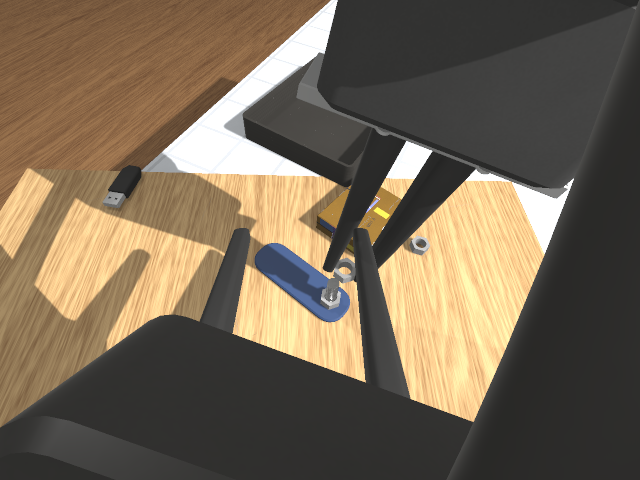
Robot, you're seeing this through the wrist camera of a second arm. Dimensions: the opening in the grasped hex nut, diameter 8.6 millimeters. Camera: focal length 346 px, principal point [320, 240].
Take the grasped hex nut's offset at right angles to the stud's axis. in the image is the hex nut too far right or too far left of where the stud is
too far right

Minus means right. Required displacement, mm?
5.1 mm

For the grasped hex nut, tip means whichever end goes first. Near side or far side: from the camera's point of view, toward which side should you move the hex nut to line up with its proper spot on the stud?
Near side

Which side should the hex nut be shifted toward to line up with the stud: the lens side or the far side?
the lens side
